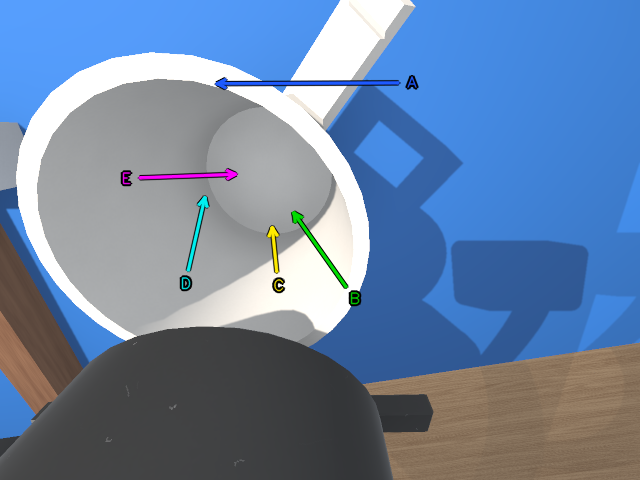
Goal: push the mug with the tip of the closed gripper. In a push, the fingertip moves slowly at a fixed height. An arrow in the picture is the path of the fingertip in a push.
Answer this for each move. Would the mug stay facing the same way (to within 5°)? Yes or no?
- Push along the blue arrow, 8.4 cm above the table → No
